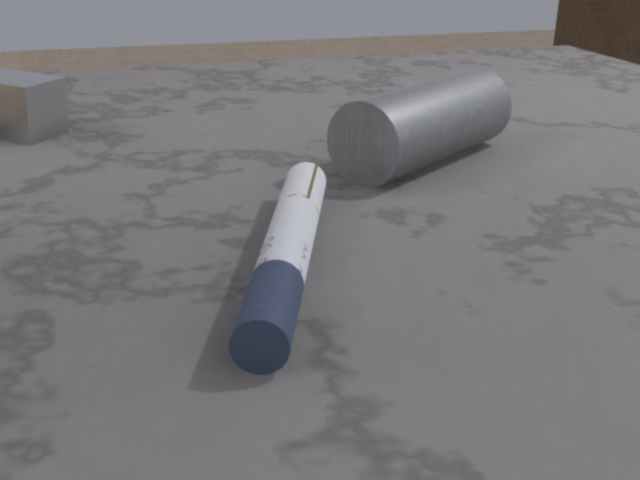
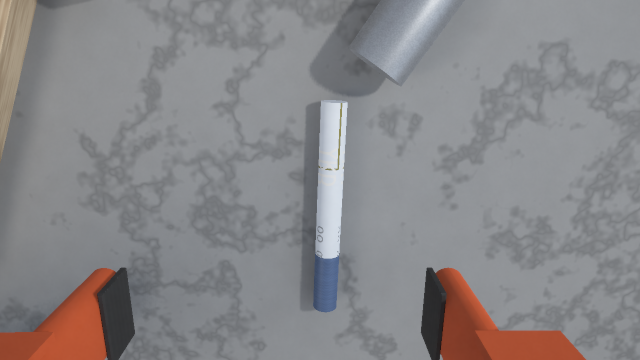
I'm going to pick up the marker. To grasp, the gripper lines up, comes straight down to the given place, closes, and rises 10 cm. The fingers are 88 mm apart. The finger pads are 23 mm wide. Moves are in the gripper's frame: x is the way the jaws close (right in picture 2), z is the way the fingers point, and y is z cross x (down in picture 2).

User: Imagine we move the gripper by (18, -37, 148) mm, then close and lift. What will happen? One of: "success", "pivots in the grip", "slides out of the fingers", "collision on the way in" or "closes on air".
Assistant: success
